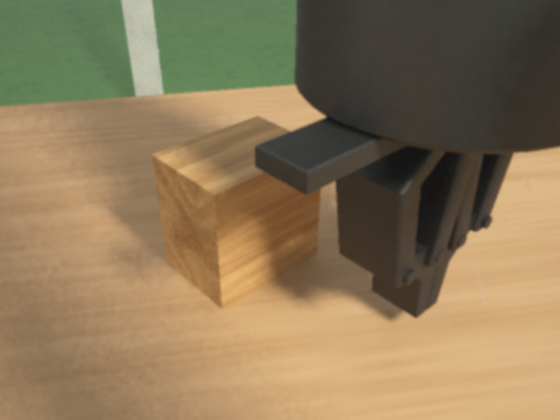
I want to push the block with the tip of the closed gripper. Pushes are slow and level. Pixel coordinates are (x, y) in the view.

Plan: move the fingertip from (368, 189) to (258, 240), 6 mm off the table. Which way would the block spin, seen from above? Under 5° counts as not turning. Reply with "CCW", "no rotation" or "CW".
no rotation
